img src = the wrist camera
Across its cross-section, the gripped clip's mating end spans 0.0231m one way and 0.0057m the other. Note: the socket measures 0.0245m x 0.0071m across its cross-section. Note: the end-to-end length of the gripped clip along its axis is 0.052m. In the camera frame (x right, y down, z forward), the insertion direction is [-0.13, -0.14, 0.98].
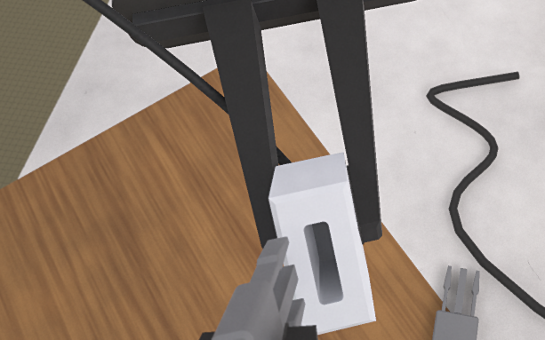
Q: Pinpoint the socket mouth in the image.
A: (323, 263)
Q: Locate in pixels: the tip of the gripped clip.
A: (286, 273)
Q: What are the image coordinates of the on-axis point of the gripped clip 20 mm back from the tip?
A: (273, 312)
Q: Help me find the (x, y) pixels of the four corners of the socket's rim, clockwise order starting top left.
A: (302, 226), (327, 220), (344, 300), (320, 305)
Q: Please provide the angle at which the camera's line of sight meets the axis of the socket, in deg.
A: 24
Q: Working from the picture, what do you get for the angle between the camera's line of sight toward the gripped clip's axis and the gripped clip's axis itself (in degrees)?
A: 28
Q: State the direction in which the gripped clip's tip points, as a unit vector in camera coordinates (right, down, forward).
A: [-0.02, -0.17, 0.99]
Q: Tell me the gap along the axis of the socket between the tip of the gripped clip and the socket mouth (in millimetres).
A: 5.4
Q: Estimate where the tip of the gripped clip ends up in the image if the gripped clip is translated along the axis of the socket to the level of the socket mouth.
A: (287, 264)
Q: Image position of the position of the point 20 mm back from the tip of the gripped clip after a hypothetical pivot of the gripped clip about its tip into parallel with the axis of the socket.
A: (282, 309)
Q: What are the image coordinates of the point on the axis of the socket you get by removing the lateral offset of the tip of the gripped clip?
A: (323, 272)
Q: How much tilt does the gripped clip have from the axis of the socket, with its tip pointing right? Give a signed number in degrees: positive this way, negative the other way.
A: 6
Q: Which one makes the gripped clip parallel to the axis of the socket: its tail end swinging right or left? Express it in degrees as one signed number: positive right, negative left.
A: 6
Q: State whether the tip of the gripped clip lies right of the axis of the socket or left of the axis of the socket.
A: Left
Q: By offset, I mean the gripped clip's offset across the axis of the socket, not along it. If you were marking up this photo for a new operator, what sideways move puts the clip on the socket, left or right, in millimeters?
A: Right, 10.1 mm
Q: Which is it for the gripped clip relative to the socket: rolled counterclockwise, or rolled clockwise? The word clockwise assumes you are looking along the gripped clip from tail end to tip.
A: Counterclockwise
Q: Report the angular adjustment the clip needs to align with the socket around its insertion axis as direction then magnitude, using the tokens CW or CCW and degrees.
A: CW 2
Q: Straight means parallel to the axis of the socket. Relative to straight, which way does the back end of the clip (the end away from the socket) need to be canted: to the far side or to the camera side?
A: Camera side
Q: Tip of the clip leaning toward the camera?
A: Yes
